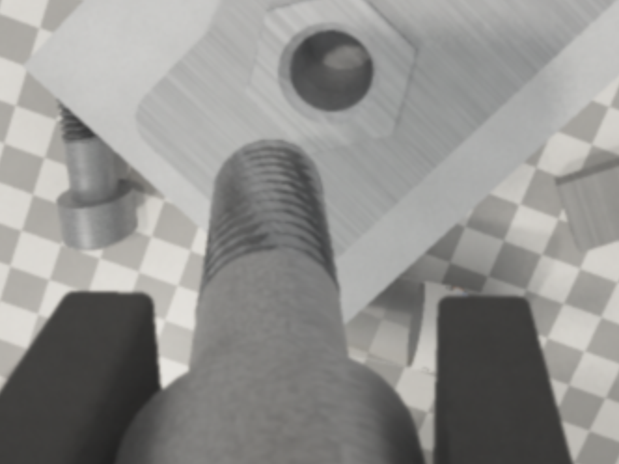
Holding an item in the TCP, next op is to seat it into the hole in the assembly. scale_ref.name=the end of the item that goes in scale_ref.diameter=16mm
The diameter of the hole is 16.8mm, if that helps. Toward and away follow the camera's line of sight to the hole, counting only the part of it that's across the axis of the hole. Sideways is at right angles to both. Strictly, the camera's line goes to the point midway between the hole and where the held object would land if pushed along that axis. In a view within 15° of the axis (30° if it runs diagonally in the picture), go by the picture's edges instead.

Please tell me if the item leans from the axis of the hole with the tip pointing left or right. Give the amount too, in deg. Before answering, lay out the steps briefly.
Tip at (268, 187)
30 mm back along its center line: (269, 314)
If it were straight, that would be at (221, 301)
The difference has a component of 49.9 px right
At about 9.28 px/mm, that's 49.9 / 9.28 = 5.4 mm
Its tail end leans asin(5.4 / 30) = 10° that way, so its tip points left
Answer: Left, 10 deg
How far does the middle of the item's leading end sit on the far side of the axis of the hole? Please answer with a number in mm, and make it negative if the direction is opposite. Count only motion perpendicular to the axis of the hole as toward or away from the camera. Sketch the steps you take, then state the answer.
Tip at (268, 187), hole at (330, 73)
Gap along the axis ≈ 38.3 mm
Pushed straight in, it lands at (301, 108)
Its miss has a component of 42.3 px farther from the camera
Scale that way ≈ 4.88 px/mm
Offset = 42.3 / 4.88 = 8.7 mm
Answer: +8.7
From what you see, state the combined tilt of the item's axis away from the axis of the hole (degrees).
10 deg
